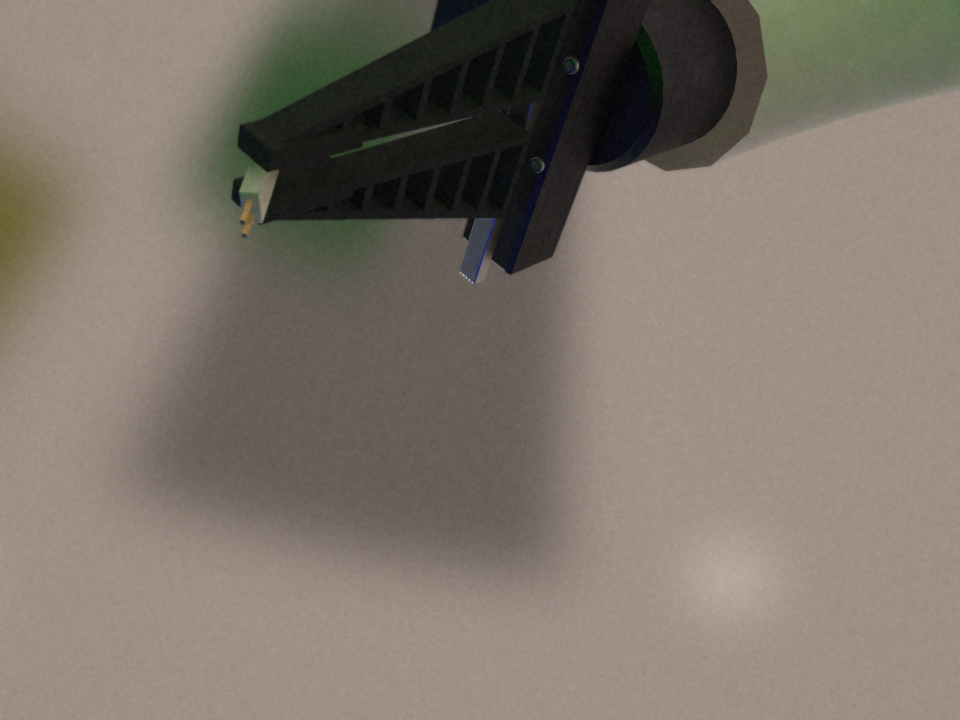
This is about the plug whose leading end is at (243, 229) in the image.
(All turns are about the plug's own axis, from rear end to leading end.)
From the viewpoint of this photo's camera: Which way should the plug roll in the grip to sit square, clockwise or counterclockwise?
clockwise
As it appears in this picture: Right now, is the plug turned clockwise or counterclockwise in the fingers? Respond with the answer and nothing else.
counterclockwise
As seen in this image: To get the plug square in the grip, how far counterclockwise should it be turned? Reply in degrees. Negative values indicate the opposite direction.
-12
